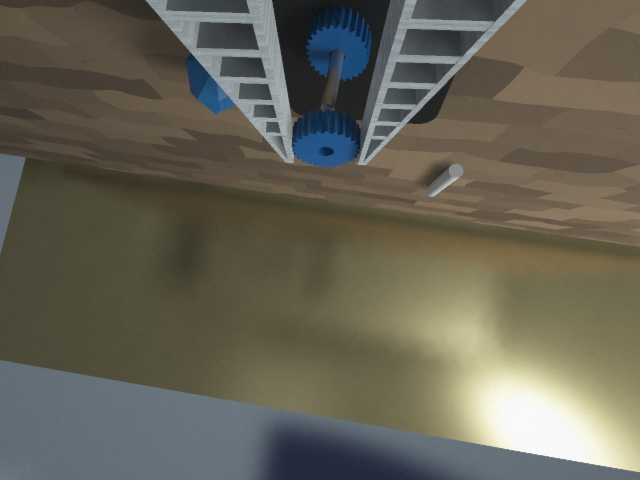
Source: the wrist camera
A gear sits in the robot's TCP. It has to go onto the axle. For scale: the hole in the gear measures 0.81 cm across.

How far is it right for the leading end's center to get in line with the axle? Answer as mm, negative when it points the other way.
-1.6

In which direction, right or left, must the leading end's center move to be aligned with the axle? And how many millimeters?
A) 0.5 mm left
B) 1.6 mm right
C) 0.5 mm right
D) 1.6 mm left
D

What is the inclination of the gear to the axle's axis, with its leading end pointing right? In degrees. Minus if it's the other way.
-8

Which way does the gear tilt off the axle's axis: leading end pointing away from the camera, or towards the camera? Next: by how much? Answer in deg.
Away, 2°

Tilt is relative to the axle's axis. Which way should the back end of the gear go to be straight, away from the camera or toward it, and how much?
Away from the camera, 2 degrees.
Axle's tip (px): (327, 109)
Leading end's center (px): (326, 131)
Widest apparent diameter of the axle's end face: 12 px
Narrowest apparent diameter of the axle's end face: 8 px
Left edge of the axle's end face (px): (321, 108)
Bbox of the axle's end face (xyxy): [321, 105, 333, 113]
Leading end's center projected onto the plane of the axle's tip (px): (330, 110)
